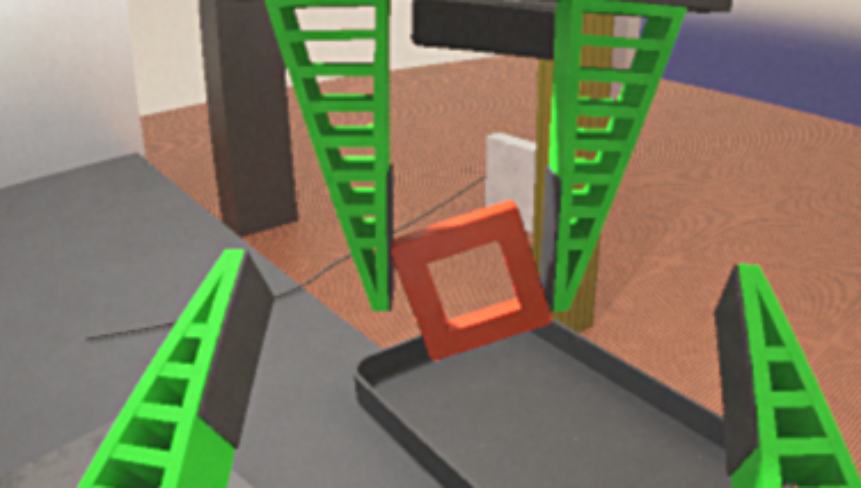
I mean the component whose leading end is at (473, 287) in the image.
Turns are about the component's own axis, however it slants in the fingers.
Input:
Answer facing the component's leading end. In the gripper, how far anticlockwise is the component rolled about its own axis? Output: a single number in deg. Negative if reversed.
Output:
19

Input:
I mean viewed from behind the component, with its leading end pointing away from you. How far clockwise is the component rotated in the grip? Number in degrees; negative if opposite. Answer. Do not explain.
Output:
19

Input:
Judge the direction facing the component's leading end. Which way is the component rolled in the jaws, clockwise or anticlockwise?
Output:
Anticlockwise

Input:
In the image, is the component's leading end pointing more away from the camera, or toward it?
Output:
Toward
